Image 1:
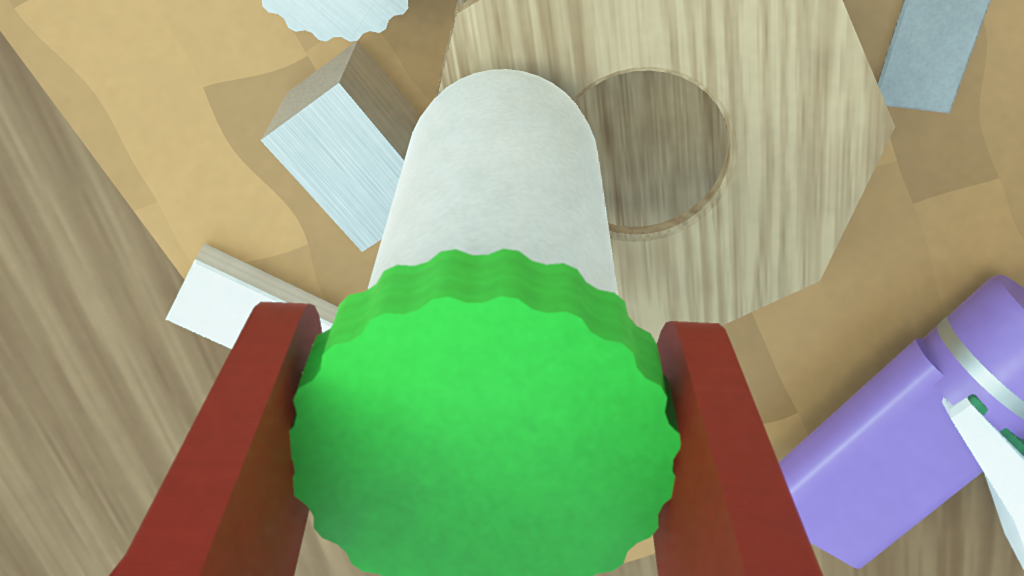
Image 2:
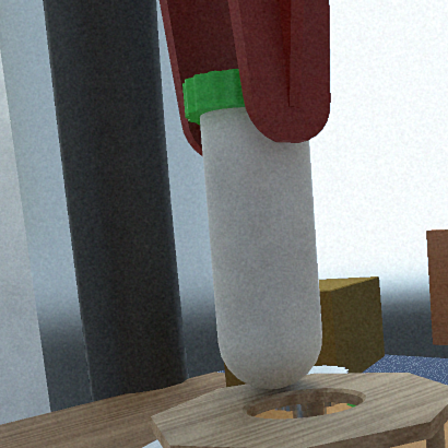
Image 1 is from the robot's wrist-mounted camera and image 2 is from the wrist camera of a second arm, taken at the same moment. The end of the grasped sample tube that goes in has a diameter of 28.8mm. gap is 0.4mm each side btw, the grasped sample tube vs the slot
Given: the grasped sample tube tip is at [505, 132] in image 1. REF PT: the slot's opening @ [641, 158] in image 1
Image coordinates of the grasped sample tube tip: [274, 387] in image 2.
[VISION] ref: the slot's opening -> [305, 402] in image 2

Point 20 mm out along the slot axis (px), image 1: [655, 214]
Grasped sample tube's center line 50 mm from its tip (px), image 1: [494, 284]
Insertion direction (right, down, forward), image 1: [0.01, -0.52, 0.85]
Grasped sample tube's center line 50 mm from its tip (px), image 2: [261, 209]
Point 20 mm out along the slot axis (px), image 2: [298, 325]
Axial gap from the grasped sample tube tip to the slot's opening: 0.2 mm
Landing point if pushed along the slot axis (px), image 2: [274, 388]
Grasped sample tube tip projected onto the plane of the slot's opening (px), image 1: [505, 132]

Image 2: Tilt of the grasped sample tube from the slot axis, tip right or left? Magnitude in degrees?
Left, 1°

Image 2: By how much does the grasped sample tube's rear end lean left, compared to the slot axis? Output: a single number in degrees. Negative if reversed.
-1

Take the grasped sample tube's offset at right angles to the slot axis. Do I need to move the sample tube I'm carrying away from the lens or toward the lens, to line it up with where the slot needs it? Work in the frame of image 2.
I need to move it toward the lens.

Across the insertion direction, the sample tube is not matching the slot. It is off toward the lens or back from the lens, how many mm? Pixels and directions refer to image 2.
Back from the lens, 21.6 mm.

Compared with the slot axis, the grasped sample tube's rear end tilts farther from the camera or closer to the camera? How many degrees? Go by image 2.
Farther, 1°

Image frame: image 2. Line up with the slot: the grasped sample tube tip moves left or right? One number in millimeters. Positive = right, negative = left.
7.7

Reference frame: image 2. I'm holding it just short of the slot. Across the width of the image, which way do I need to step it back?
To the right.

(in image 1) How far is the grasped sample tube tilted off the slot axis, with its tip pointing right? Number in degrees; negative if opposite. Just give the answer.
0

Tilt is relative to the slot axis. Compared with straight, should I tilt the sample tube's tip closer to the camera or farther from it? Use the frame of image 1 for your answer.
Closer to the camera.
